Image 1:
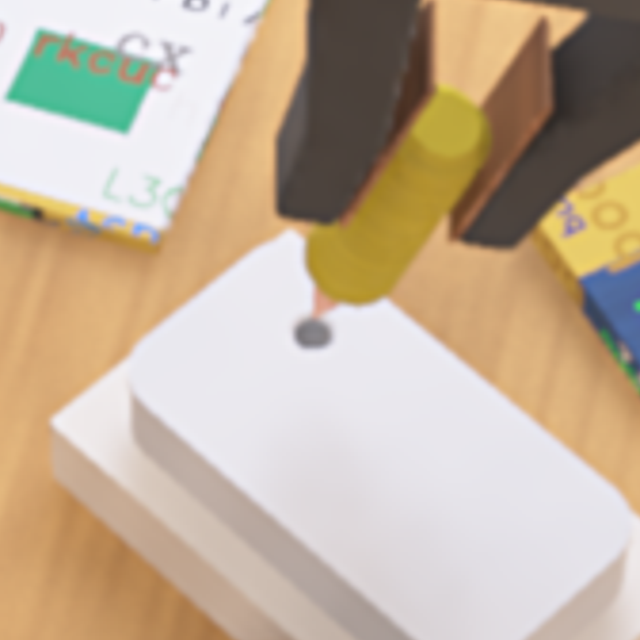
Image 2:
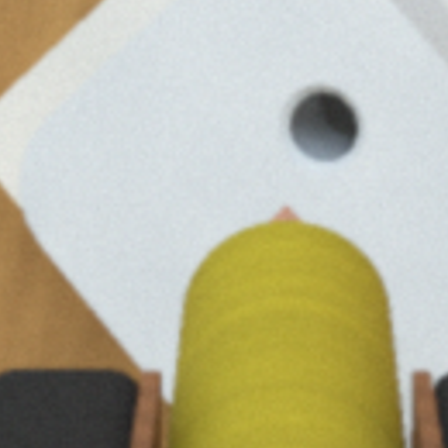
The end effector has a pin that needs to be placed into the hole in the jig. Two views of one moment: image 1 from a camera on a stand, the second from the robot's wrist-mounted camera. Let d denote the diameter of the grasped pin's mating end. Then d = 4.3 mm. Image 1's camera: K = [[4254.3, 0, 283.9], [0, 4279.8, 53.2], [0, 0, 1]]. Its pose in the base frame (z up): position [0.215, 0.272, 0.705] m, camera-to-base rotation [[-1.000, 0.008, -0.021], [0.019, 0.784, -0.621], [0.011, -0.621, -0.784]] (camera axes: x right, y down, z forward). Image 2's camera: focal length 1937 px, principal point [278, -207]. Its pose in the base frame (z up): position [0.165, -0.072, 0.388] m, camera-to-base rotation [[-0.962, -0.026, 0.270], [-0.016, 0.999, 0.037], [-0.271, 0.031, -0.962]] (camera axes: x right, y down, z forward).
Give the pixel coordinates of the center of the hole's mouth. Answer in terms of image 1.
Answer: [312, 331]
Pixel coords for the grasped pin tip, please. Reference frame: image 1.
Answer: [313, 316]
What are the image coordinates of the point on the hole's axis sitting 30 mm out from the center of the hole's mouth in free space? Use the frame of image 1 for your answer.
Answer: [316, 193]
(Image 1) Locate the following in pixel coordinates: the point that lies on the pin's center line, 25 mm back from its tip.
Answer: [372, 230]
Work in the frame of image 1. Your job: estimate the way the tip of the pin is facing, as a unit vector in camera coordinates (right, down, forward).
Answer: [-0.28, 0.47, 0.84]
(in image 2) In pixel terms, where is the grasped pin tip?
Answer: [286, 210]
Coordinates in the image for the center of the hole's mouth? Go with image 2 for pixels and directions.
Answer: [321, 129]
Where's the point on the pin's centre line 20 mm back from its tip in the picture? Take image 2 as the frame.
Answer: [286, 347]
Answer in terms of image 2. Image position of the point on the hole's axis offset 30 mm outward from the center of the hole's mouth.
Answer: [193, 230]
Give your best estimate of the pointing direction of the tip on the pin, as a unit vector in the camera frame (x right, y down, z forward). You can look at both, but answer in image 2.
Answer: [0.00, -0.19, 0.98]
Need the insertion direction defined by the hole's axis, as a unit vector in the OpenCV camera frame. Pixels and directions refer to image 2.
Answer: [0.27, -0.03, 0.96]
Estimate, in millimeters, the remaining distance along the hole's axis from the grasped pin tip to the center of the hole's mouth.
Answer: 9.0 mm
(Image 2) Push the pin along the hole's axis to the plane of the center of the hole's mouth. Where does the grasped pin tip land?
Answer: [319, 180]
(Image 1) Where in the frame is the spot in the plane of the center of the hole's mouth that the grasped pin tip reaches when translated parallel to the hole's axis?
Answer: [312, 356]
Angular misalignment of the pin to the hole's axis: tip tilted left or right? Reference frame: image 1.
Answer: Left
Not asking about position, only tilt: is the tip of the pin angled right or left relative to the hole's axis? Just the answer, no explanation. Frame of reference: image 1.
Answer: Left
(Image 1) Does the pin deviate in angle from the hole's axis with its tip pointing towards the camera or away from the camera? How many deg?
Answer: 9° away
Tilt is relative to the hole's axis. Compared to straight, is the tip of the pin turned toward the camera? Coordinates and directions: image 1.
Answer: No
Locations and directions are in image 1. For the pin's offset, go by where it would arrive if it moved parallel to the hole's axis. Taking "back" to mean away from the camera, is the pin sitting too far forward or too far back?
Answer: too far forward
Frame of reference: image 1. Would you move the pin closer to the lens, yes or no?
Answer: No
